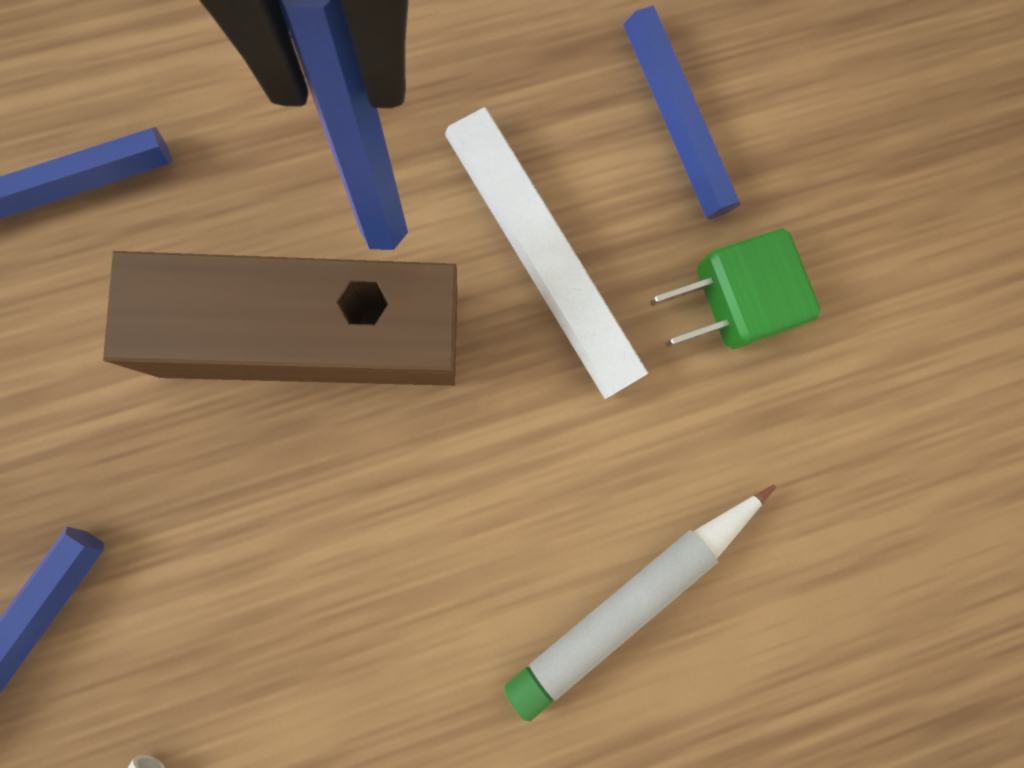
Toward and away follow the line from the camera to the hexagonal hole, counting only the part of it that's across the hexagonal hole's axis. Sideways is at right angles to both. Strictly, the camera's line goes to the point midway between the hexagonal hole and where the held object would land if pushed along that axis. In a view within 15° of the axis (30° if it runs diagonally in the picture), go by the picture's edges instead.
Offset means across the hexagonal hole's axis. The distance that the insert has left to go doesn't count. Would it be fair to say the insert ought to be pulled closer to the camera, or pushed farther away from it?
pulled

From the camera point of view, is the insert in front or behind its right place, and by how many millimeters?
Behind, 12.5 mm

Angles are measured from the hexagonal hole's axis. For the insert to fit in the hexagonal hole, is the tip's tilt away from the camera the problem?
No

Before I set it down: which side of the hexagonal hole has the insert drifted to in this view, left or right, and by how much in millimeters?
Right, 11.4 millimeters

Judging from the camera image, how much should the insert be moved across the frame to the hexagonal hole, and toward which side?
11.4 mm toward the left

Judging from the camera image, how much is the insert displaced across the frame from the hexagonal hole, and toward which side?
11.4 mm toward the right
